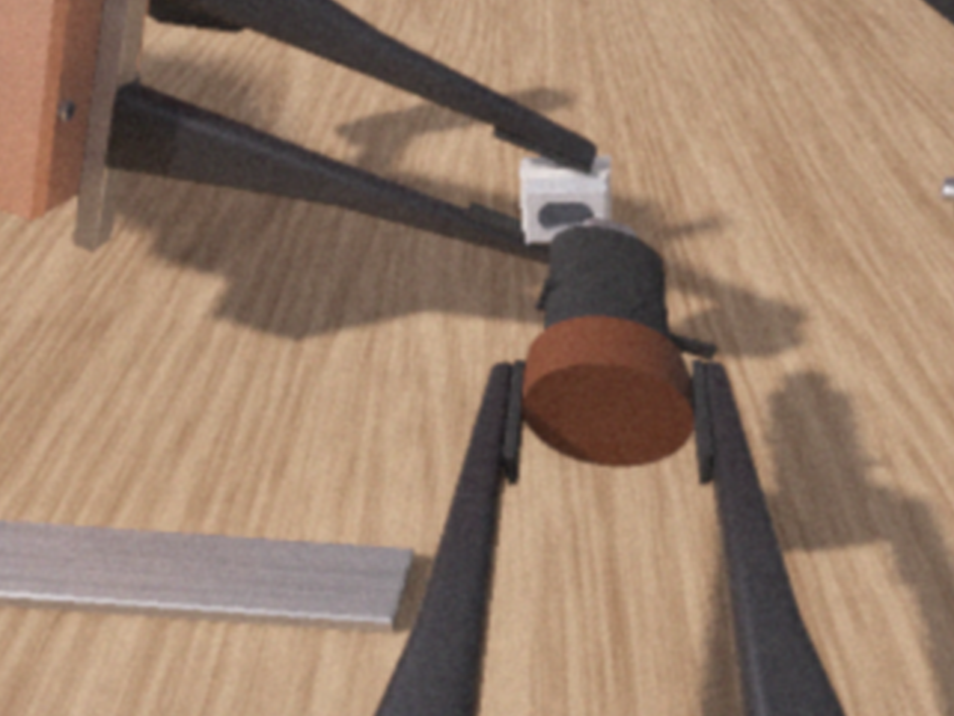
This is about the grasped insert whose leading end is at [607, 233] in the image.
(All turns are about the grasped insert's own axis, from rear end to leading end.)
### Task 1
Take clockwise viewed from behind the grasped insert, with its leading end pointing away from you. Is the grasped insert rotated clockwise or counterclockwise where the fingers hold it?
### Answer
clockwise
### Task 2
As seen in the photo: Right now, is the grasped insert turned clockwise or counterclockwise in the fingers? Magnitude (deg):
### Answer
clockwise, 19°
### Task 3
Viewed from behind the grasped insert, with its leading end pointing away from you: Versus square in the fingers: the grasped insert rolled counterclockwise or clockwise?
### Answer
clockwise
